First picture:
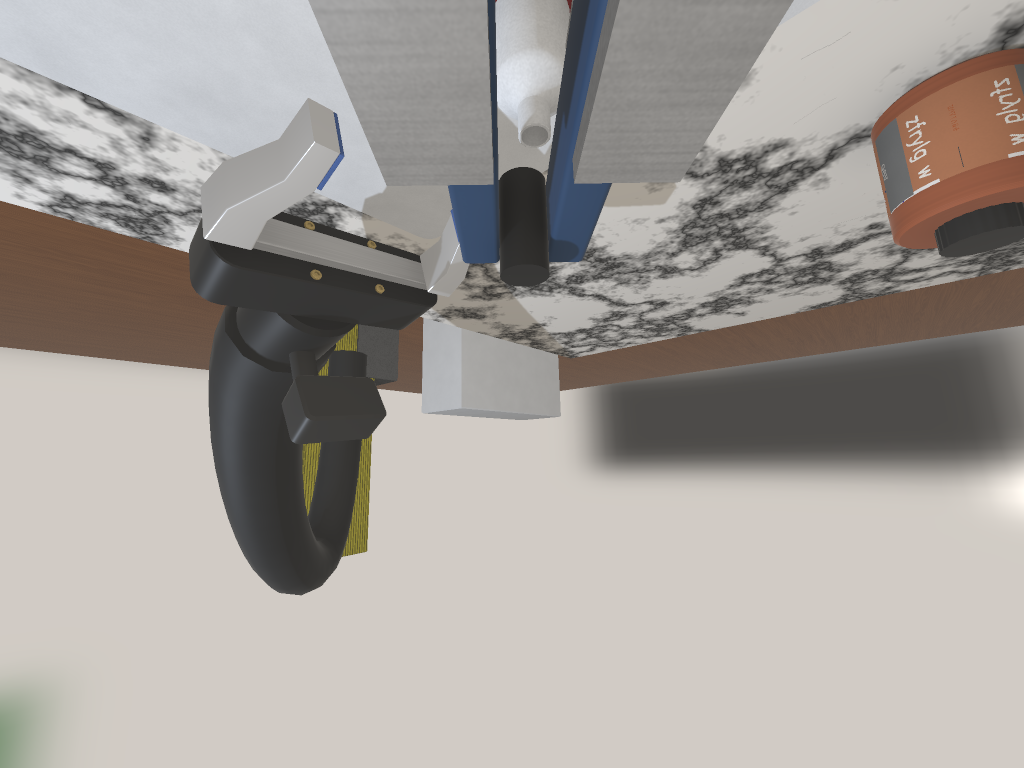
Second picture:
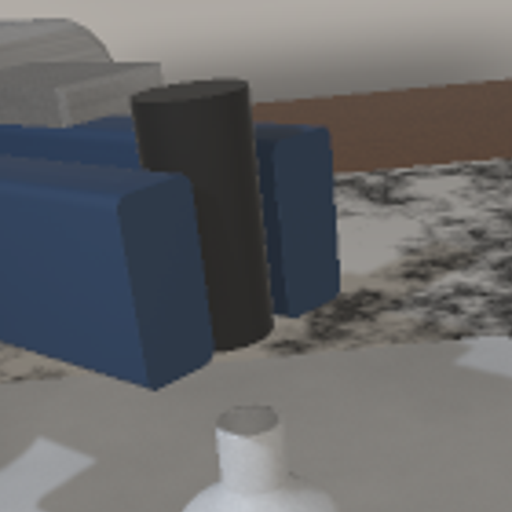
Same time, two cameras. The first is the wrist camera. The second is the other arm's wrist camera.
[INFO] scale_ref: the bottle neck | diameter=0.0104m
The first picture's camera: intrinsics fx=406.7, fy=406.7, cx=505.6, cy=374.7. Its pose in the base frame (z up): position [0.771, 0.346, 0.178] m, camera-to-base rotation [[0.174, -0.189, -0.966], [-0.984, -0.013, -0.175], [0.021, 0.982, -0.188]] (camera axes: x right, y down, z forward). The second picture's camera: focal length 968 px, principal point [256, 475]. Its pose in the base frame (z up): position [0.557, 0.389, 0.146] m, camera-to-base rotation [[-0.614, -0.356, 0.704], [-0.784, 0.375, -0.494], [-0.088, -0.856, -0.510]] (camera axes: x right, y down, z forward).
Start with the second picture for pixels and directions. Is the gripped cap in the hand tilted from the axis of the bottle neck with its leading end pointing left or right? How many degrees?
Right, 1°
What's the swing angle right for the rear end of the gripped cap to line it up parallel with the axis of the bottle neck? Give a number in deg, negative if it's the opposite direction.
1
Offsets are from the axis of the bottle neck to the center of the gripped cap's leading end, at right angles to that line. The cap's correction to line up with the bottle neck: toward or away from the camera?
Away
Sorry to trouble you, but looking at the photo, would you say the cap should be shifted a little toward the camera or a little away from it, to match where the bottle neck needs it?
away
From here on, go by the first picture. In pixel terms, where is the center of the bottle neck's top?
[534, 136]
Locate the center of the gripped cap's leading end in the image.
[522, 182]
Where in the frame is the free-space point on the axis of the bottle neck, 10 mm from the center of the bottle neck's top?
[535, 164]
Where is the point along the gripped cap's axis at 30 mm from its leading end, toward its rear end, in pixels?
[524, 271]
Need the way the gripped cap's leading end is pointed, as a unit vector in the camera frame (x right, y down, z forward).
[-0.02, -0.98, 0.21]
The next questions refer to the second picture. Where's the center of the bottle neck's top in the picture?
[249, 420]
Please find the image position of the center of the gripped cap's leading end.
[221, 332]
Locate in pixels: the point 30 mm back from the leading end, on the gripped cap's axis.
[190, 102]
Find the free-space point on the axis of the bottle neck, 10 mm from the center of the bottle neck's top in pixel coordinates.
[243, 358]
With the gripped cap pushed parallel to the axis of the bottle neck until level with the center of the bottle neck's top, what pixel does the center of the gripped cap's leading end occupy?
[233, 433]
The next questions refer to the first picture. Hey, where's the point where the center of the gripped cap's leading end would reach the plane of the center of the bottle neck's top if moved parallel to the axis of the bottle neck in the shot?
[520, 138]
